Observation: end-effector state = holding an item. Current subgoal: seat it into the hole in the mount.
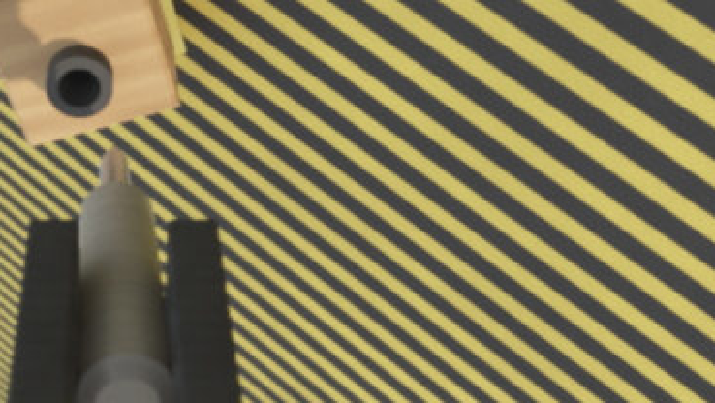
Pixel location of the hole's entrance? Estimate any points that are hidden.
(79, 88)
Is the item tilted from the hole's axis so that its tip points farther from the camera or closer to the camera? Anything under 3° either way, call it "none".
Farther
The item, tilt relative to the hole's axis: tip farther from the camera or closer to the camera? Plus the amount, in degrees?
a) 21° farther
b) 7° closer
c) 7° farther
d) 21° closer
c
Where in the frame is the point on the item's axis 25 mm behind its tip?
(116, 213)
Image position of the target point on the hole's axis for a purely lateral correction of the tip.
(78, 104)
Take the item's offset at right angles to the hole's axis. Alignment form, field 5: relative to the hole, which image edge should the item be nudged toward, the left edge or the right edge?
Left edge
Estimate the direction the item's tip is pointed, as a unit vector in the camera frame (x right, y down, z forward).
[-0.03, -0.51, 0.86]
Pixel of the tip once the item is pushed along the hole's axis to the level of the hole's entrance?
(113, 130)
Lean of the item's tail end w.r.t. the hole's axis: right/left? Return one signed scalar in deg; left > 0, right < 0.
-1
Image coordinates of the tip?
(113, 146)
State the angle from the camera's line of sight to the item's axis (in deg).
24
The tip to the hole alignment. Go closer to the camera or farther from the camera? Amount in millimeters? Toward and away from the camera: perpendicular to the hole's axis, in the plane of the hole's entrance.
8.2 mm closer
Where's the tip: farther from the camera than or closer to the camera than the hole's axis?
Farther
